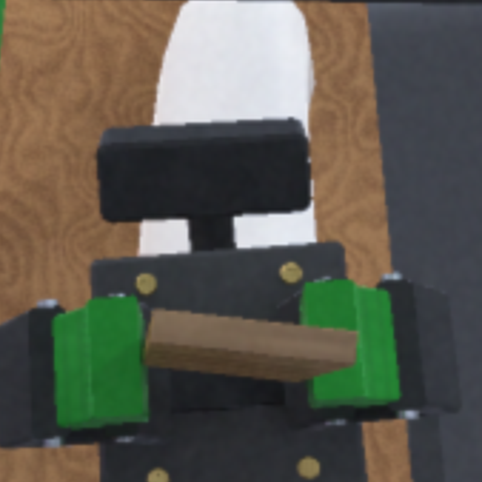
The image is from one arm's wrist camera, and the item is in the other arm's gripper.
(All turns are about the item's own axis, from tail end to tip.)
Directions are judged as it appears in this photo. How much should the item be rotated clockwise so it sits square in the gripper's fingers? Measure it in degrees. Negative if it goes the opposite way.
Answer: -10.4
